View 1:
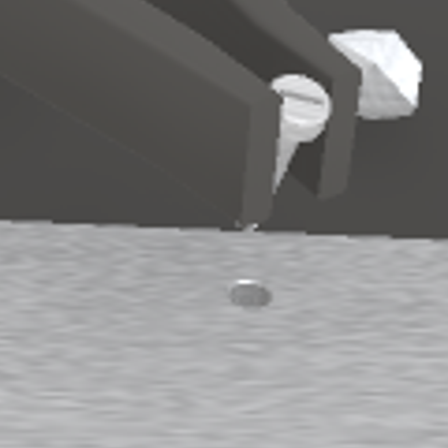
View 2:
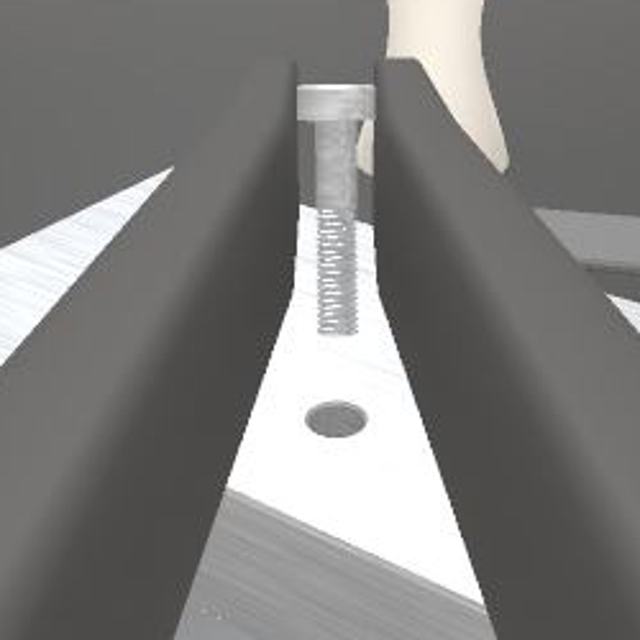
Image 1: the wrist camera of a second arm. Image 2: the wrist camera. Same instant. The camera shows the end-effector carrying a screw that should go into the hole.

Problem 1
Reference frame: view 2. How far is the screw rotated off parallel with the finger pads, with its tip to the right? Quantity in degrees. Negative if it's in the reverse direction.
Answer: 0
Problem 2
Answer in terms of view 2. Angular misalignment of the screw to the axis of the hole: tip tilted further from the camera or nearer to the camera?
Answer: nearer
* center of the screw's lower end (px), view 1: (245,217)
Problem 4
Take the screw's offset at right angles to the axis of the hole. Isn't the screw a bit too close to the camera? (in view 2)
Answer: Yes
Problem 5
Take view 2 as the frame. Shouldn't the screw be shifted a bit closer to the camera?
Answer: No
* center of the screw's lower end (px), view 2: (337,333)
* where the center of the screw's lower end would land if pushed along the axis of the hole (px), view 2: (337,433)
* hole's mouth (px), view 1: (249,293)
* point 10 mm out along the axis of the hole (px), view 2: (336,328)
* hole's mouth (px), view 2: (336,418)
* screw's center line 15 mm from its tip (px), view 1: (280,142)
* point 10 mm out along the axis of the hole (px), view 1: (256,232)
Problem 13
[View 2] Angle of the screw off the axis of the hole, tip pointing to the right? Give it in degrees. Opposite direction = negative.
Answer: 0
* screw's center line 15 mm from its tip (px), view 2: (336,171)
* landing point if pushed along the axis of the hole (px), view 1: (239,284)
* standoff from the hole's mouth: 10.9 mm
